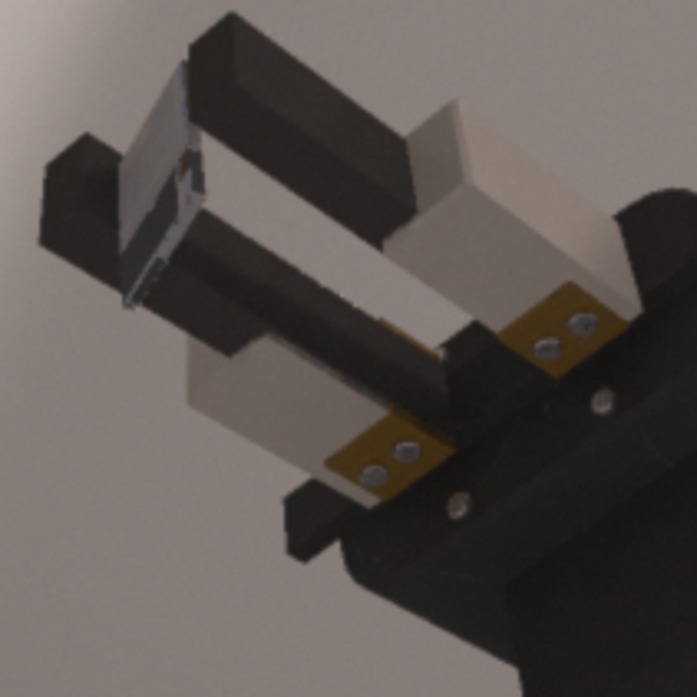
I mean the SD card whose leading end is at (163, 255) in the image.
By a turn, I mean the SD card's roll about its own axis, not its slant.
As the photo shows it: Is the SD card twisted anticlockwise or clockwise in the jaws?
Anticlockwise
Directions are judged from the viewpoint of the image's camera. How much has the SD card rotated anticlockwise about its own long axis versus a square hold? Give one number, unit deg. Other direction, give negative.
18
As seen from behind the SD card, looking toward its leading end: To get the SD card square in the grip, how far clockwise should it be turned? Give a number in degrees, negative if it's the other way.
-18
